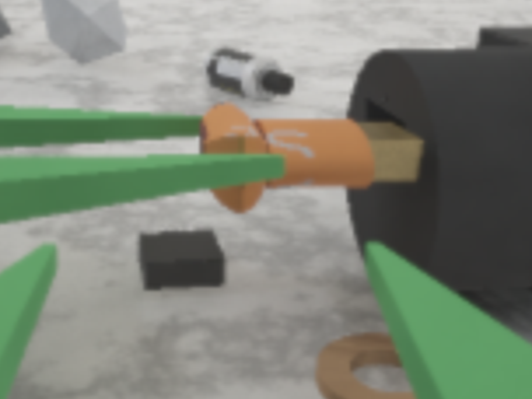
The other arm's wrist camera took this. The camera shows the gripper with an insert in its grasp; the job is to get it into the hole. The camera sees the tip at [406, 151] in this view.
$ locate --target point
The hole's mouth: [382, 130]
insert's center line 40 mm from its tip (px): [240, 151]
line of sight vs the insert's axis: 73°
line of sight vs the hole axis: 68°
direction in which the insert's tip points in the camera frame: [1.00, 0.00, 0.06]
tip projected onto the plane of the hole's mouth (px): [412, 150]
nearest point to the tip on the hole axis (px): [376, 130]

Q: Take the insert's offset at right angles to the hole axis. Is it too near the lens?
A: Yes

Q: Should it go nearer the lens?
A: No

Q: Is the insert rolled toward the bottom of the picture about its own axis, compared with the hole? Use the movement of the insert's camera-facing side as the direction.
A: no

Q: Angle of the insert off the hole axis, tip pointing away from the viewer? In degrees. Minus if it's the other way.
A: -7

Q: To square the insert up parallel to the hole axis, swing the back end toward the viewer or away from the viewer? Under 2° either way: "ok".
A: toward

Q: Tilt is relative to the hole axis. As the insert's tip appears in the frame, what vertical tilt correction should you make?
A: Tip tilted up

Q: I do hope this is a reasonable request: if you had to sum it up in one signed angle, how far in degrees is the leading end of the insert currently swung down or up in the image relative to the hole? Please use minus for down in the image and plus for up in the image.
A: -2°
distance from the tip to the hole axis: 19.5 mm
